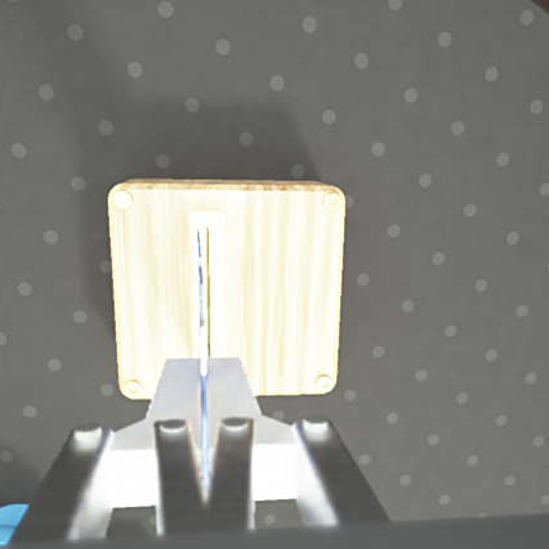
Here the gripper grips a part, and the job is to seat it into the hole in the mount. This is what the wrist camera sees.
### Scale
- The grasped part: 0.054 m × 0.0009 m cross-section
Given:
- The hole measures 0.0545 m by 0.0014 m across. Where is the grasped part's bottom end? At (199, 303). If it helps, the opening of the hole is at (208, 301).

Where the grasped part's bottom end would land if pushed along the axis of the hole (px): (199, 301)

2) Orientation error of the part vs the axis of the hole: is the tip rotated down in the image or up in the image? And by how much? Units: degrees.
Up, 1°
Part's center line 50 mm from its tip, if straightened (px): (199, 344)
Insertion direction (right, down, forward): [-0.12, -0.29, 0.95]

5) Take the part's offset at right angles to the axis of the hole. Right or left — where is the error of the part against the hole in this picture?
Left

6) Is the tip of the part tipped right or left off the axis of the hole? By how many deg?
Left, 1°
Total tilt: 1°
